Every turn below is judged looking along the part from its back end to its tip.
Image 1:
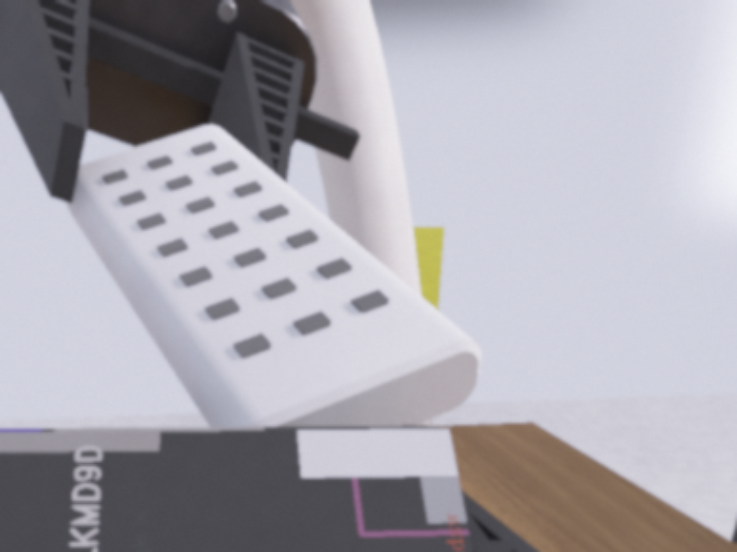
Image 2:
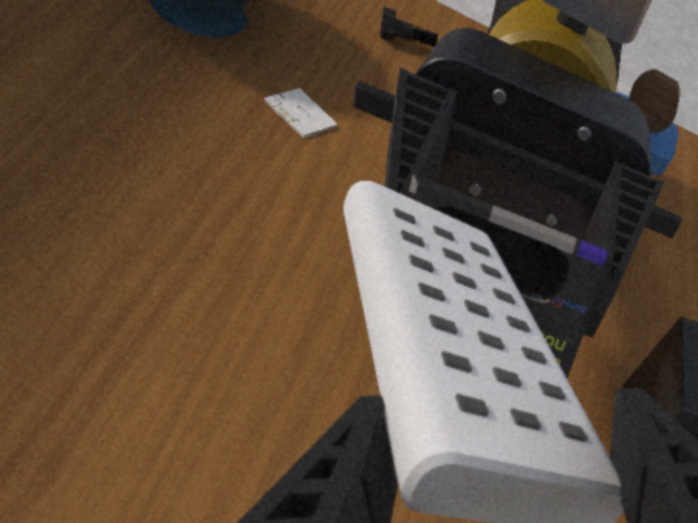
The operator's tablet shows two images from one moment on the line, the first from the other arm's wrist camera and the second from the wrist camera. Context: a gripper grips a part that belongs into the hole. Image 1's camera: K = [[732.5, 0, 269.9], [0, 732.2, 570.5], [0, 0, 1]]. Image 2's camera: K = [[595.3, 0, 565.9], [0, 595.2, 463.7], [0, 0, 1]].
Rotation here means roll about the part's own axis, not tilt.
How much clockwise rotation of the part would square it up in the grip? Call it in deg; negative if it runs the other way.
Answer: -30
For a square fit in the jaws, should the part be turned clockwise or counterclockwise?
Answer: counterclockwise
